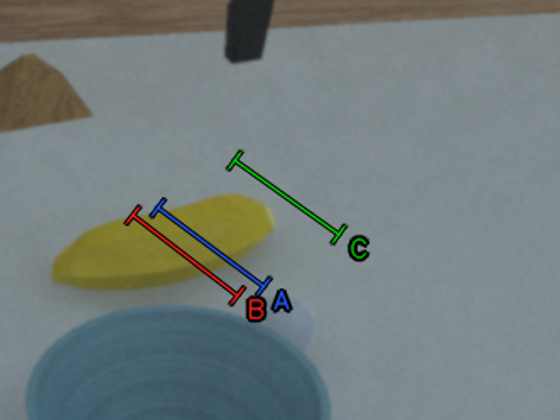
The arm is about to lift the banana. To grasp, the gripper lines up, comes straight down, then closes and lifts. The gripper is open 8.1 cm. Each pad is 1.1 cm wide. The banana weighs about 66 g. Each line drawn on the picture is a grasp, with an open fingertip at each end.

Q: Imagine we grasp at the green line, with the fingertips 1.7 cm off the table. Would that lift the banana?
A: No.
